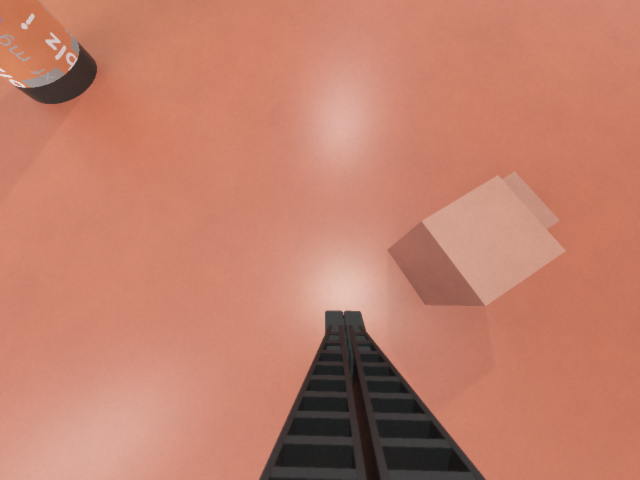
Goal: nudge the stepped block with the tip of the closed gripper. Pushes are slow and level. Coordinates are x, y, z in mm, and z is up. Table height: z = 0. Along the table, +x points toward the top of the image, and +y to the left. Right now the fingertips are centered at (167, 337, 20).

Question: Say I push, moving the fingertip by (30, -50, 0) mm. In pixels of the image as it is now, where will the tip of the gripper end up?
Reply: (431, 264)

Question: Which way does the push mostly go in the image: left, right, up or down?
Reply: right

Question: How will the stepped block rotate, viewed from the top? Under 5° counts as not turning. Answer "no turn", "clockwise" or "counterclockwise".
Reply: no turn
